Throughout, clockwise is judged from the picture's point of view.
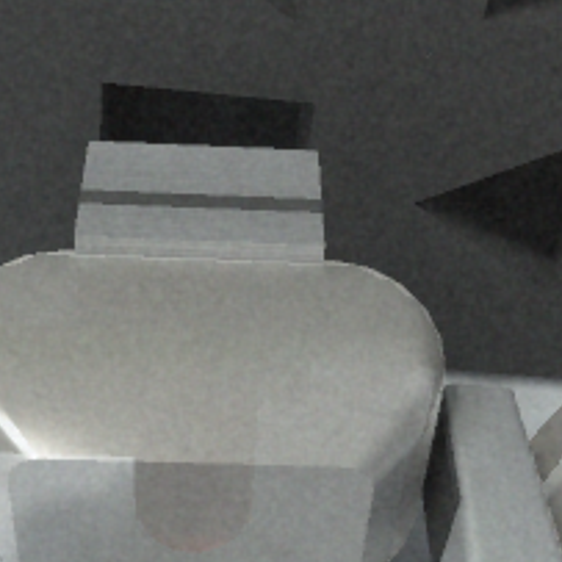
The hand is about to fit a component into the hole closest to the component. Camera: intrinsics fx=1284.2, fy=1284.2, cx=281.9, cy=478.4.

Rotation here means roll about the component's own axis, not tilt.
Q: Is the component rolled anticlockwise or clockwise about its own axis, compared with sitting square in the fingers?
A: anticlockwise
